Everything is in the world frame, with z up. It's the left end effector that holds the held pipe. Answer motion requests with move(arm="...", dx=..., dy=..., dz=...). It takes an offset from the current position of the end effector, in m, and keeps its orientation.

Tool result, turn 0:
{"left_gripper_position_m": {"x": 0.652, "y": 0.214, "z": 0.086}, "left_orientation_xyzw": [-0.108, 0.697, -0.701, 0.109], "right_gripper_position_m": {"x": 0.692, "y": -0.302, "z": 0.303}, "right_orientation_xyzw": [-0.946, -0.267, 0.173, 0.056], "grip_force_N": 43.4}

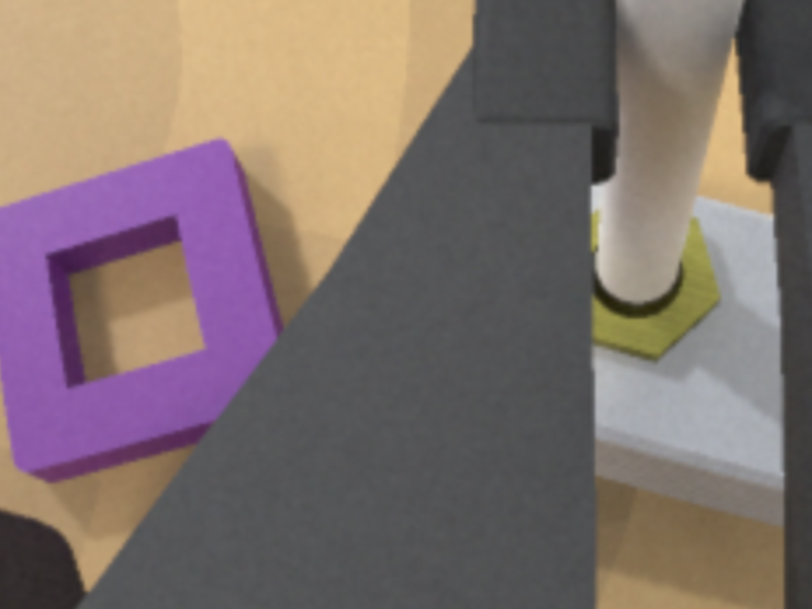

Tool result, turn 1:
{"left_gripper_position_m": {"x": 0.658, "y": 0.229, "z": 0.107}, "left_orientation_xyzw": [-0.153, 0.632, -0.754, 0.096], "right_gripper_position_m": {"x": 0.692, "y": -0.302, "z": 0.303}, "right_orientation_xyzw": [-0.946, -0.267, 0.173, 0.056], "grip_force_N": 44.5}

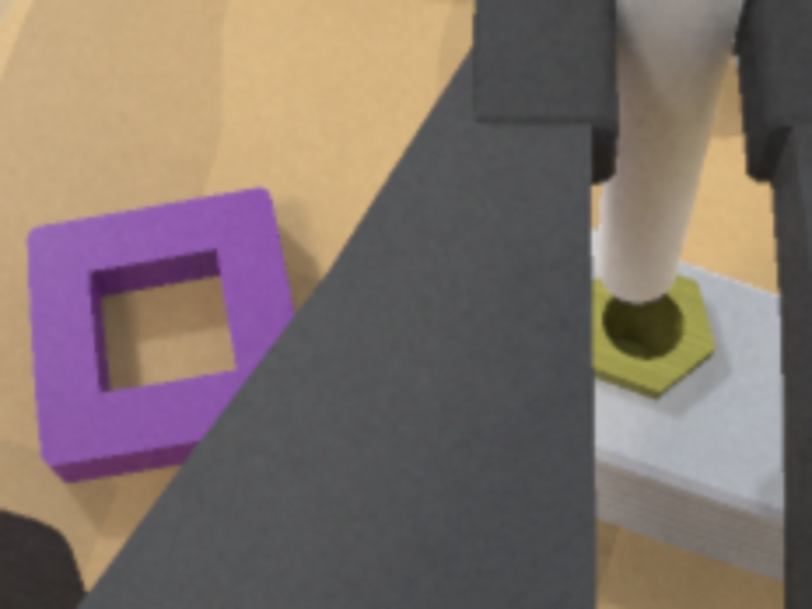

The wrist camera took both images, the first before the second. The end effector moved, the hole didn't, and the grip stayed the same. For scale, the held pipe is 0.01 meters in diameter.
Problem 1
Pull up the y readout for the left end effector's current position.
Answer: 0.229 m
